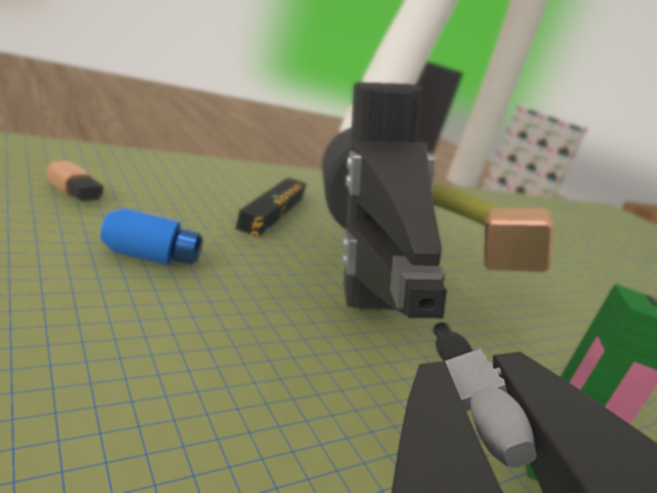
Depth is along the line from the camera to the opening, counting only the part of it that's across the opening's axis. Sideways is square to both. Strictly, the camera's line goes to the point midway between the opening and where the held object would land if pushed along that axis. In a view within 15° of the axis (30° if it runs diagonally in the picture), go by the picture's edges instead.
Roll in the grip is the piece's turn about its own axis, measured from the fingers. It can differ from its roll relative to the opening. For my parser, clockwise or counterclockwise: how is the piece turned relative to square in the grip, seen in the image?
counterclockwise
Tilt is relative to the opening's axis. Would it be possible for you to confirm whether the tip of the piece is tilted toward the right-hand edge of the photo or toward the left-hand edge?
It is tilted toward the left-hand edge.
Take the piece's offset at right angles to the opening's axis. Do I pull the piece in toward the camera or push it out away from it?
Pull it in toward the camera, 1.4 mm.
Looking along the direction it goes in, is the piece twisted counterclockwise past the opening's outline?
Yes.
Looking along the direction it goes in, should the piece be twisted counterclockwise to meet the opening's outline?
No.
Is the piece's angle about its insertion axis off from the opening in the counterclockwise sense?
Yes.
